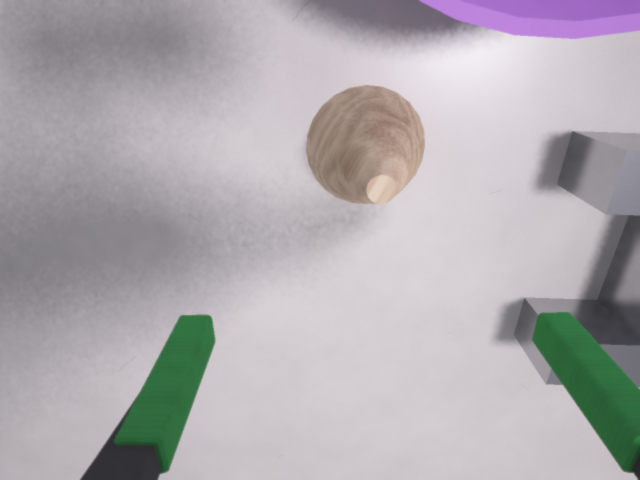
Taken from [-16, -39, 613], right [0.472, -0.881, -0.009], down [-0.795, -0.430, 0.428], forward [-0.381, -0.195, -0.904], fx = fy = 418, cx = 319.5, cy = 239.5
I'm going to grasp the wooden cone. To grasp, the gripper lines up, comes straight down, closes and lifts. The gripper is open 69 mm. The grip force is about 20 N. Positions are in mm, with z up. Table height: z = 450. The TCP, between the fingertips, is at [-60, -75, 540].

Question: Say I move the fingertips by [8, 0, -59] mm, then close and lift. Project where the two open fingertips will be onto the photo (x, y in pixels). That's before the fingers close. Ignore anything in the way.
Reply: [265, 204] and [470, 202]

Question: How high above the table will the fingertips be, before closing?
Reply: 31 mm

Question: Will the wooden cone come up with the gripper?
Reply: No
